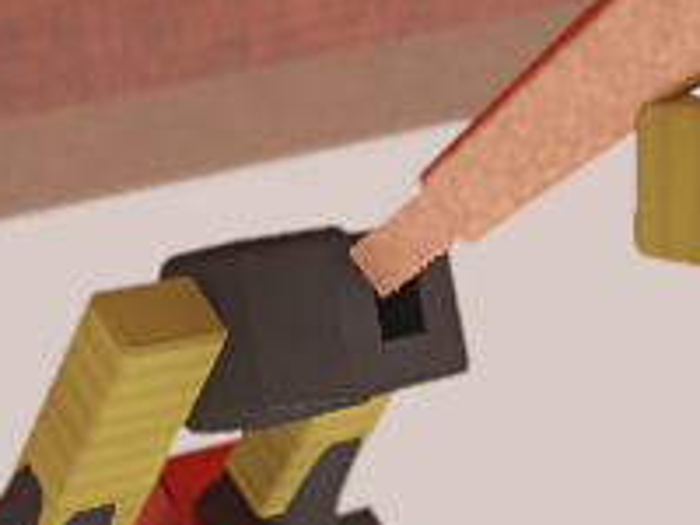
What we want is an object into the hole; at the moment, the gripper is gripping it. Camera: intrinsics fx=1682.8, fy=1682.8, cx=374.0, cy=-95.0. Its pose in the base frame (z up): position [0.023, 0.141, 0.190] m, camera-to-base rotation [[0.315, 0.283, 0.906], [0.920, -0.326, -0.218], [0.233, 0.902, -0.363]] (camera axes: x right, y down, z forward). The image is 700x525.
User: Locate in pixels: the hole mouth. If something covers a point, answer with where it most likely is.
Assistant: [401, 305]
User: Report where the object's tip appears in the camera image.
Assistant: [379, 264]
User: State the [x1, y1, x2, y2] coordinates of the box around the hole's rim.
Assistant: [373, 271, 428, 340]
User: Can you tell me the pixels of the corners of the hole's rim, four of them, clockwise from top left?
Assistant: [373, 279], [417, 271], [428, 330], [384, 340]
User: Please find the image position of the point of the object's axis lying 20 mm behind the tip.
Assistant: [544, 130]
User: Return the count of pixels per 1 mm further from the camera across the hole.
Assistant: 9.2
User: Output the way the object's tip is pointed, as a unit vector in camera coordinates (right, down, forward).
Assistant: [-0.60, 0.61, 0.52]
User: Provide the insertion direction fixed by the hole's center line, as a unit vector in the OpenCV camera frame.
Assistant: [-0.64, 0.28, 0.71]
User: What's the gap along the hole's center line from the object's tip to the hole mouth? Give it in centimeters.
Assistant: 0.17 cm
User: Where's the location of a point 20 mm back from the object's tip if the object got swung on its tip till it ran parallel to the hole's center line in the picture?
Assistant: [560, 228]
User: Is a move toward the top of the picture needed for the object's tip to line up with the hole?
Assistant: no
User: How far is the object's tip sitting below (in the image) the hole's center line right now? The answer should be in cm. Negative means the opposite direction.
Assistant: -0.34
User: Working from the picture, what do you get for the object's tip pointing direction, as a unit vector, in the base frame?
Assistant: [0.45, -0.87, 0.22]
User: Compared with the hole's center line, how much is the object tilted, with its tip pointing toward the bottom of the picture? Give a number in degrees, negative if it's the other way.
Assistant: 21
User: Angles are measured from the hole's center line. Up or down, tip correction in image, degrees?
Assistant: Up 21°
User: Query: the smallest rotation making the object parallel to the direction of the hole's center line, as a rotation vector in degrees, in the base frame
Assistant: [18, 11, 4]
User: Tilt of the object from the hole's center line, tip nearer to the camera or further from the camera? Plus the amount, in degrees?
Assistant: 6° nearer
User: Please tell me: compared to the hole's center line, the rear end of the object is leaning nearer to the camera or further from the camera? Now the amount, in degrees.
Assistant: 6° further
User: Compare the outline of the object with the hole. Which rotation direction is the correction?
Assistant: Clockwise
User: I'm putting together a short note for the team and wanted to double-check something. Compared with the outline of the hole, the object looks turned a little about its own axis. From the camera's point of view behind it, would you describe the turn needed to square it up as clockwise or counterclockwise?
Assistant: Clockwise
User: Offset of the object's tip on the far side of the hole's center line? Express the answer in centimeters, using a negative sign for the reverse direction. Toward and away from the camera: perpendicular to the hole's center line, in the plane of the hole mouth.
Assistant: -0.30
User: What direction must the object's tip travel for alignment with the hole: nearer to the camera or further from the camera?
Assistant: further
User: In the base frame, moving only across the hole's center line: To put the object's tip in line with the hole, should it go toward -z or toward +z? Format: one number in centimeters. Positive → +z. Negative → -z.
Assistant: 0.32
